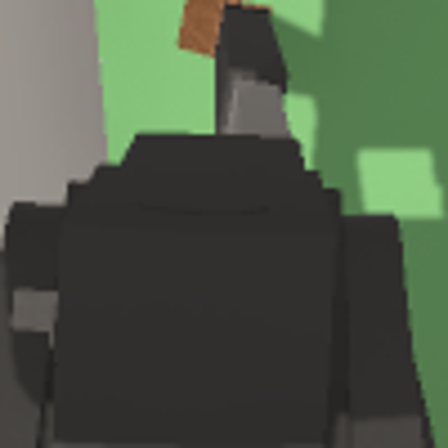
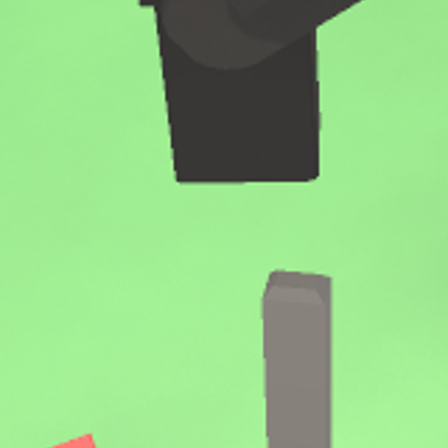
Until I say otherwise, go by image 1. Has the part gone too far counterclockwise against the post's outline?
Yes
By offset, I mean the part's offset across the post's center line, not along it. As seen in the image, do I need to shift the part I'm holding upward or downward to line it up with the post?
downward
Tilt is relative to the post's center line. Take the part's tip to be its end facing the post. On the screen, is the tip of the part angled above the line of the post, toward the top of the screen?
No
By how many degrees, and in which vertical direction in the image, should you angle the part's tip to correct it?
2° up
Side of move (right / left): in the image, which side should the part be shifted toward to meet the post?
Right
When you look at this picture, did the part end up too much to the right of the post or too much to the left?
left
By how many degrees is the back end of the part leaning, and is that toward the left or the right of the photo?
2°, toward the left.
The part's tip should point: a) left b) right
a
